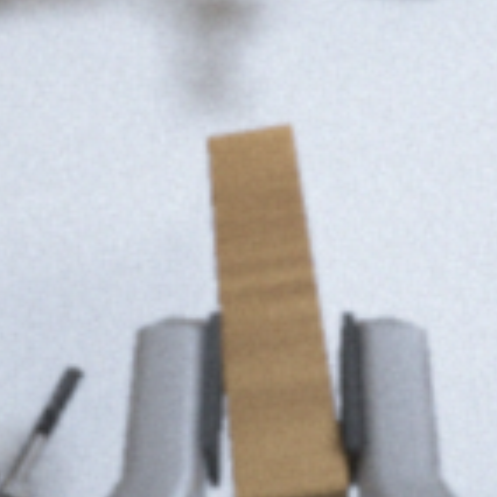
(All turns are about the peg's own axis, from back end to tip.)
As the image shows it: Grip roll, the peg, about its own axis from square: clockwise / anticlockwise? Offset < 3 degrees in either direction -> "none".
Anticlockwise
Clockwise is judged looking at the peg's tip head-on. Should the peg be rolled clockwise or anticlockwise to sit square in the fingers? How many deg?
Anticlockwise, 7 degrees
